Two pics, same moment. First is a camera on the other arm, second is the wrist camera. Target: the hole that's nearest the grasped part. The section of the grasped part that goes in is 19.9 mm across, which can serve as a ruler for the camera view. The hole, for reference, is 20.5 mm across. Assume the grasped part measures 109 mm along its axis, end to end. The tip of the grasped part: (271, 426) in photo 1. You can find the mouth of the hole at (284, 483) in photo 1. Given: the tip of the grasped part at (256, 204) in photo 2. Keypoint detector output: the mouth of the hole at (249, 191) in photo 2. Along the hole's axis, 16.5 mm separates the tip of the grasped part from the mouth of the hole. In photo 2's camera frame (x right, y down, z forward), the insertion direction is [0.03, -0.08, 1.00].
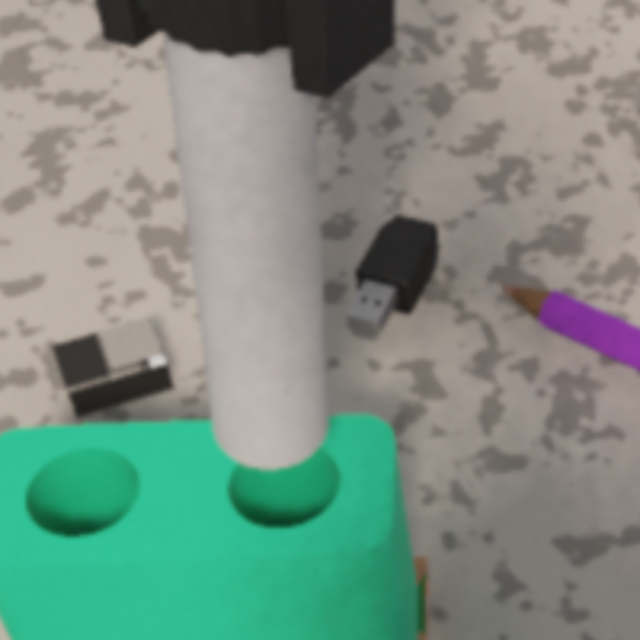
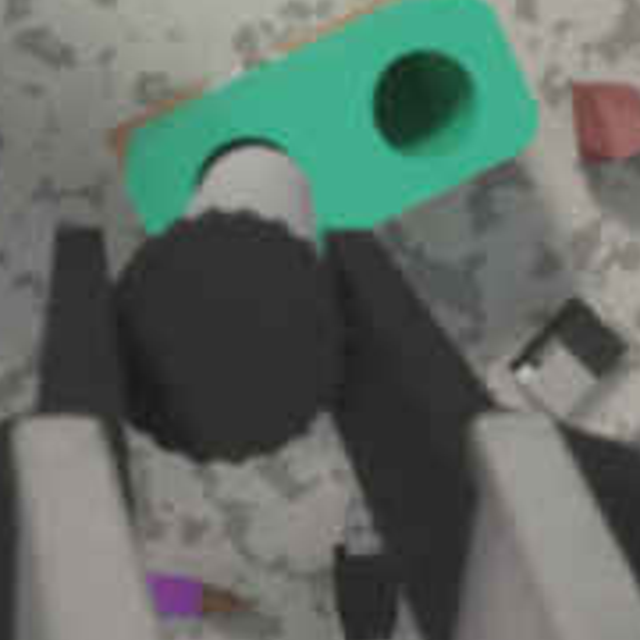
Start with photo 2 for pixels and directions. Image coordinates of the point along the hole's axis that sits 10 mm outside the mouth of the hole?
(253, 198)
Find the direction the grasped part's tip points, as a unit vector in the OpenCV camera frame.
[0.15, -0.08, 0.99]
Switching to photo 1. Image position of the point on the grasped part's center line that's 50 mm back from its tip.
(255, 233)
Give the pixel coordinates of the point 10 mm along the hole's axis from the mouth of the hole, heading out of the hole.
(276, 449)
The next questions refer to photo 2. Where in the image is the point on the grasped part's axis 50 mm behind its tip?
(245, 251)
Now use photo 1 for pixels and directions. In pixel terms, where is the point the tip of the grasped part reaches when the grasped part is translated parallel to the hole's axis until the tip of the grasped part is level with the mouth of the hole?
(284, 483)
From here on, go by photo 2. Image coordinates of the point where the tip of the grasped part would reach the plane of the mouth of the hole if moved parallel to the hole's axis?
(249, 192)
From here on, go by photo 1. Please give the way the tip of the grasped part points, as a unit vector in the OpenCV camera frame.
[-0.13, 0.57, 0.81]
